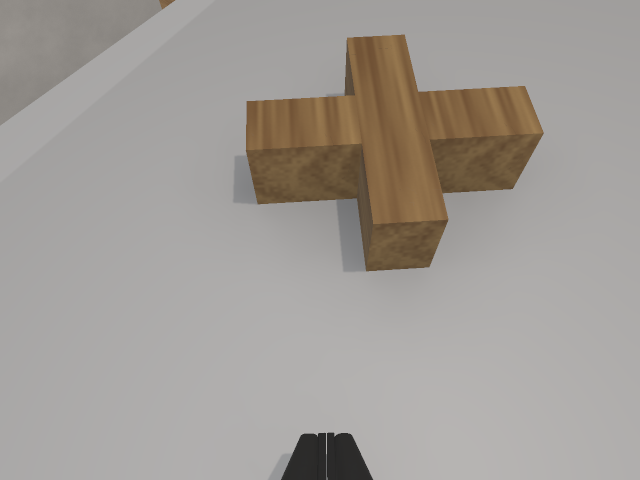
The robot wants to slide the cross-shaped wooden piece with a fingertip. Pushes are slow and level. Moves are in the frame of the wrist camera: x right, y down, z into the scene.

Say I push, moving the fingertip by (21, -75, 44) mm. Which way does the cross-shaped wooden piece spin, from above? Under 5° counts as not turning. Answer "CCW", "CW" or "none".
none
